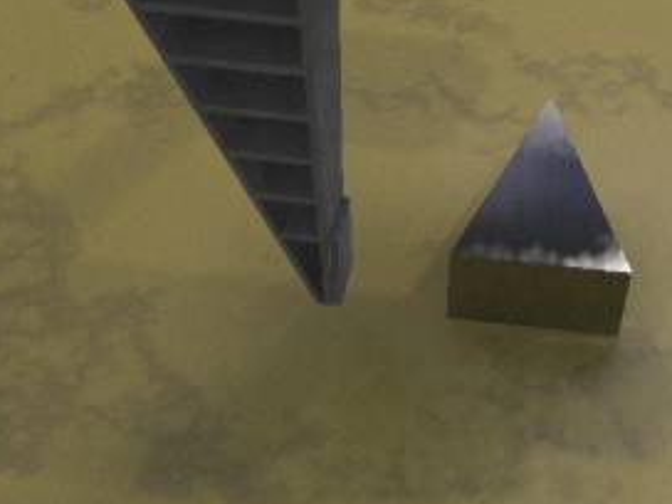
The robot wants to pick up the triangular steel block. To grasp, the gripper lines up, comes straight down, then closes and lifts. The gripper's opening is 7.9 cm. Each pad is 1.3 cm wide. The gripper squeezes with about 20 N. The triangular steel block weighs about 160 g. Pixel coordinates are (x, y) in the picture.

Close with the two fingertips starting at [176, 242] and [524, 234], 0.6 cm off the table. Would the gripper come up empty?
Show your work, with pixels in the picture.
Way in: a finger hits the triangular steel block at [533, 171].
Answer: Yes.
